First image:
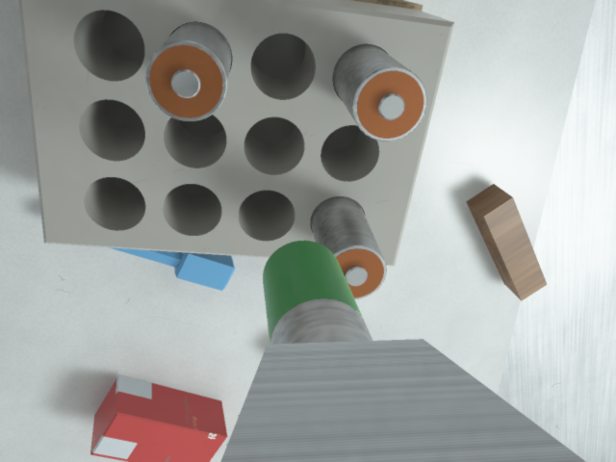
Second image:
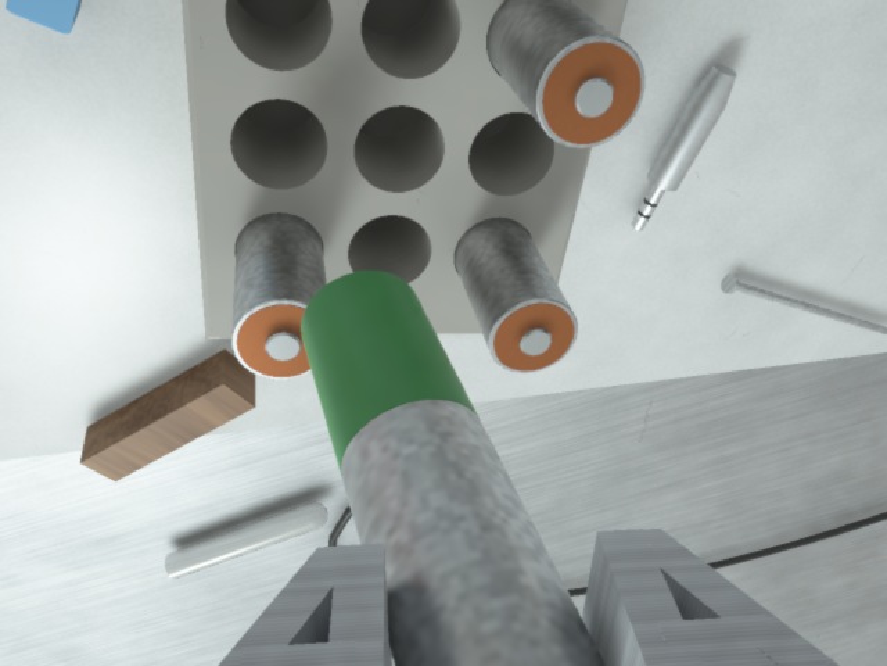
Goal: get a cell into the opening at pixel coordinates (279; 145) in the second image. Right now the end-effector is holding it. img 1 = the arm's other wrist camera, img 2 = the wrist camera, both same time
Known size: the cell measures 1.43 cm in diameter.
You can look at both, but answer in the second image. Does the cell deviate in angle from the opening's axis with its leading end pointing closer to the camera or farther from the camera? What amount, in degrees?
closer, 2°
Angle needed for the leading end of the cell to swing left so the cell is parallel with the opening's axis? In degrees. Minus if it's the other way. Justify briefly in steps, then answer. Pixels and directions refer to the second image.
Leading end at (361, 320)
30 mm back along its center line: (439, 518)
If it were straight, that would be at (397, 520)
The difference has a component of 42.7 px right
At about 11.49 px/mm, that's 42.7 / 11.49 = 3.7 mm
Its rear end leans asin(3.7 / 30) = 7° that way, so its leading end points left
So: -7
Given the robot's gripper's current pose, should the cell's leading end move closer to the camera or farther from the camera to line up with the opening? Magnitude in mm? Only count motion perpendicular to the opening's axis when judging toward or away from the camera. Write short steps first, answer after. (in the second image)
The second image: leading end at (361, 320), opening at (279, 145)
The first image: leading end at (301, 275), opening at (266, 216)
Let g be the gap along the axis, d the offset away from the second image's camera, and s the offset to the right in the second image
s ≈ 8.0 mm
In the second image it looks 19.9 mm out along the axis: 0.38 g + 0.92 d - 0.08 s = 19.9
In the first image it looks 11.3 mm out along the axis: 0.45 g + 0.03 d - 0.89 s = 11.3
Solving: g = 40.6 mm, d = 5.6 mm
So: closer, 5.6 mm
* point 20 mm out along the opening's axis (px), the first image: (269, 255)
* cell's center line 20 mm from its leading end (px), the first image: (317, 334)
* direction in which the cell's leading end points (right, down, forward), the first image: [-0.13, -0.35, 0.93]
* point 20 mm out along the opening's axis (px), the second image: (282, 204)
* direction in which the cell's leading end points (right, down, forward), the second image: [-0.31, -0.59, 0.75]
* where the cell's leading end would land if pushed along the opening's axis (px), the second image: (334, 173)
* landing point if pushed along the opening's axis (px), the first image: (286, 187)
